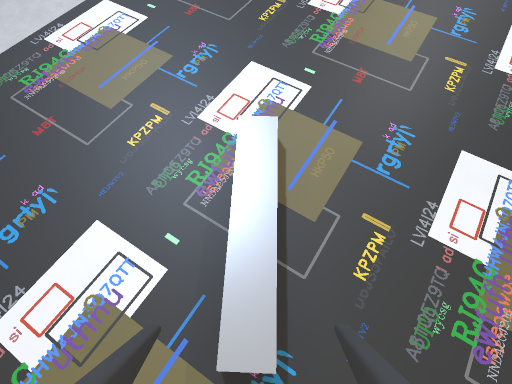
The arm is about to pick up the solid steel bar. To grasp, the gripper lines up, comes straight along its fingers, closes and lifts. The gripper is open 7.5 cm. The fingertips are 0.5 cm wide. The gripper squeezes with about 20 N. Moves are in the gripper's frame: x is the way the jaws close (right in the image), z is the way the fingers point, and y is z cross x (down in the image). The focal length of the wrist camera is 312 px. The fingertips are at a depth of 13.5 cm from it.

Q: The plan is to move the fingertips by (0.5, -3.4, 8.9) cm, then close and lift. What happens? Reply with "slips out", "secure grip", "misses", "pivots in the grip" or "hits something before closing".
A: misses

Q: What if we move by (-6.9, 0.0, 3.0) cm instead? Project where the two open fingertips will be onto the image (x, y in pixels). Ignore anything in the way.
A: (48, 304) and (190, 303)

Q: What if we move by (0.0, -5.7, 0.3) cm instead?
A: (161, 196) and (332, 195)

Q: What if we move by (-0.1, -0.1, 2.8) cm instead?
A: (176, 302) and (319, 301)

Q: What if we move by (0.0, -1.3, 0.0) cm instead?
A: (160, 299) and (334, 298)
